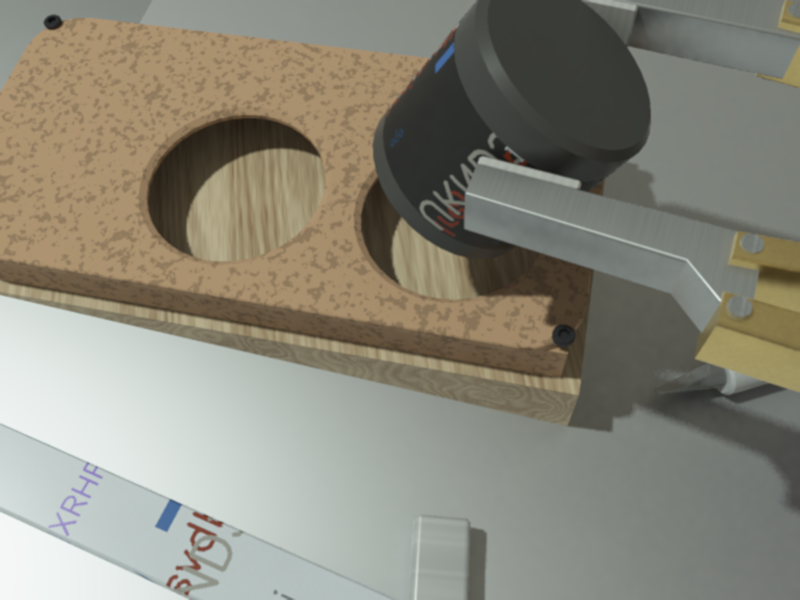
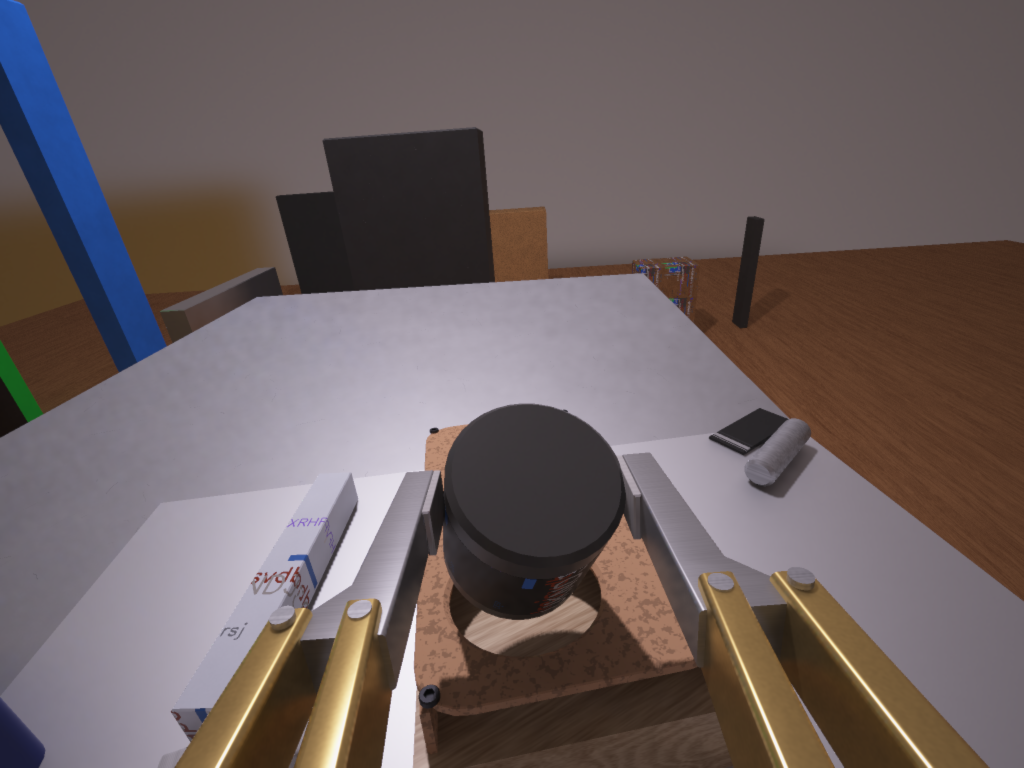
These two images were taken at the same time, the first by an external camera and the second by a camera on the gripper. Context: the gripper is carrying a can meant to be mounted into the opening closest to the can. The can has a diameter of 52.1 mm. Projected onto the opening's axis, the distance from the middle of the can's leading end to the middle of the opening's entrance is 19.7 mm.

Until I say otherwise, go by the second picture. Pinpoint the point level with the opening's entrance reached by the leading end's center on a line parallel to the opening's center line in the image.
[519, 587]

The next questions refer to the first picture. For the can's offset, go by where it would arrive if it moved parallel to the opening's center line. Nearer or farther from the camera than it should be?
nearer

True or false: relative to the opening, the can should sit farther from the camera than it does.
True

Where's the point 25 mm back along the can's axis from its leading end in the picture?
[503, 128]

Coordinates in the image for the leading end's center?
[451, 179]

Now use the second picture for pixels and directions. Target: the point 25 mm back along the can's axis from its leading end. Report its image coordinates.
[524, 514]

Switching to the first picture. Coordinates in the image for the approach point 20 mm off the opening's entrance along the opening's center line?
[454, 173]

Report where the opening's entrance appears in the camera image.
[454, 213]

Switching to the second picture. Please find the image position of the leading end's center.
[514, 544]

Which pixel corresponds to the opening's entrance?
[524, 587]

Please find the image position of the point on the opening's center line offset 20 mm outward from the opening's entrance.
[520, 543]

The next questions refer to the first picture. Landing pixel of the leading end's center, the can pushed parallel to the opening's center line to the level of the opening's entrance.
[451, 218]
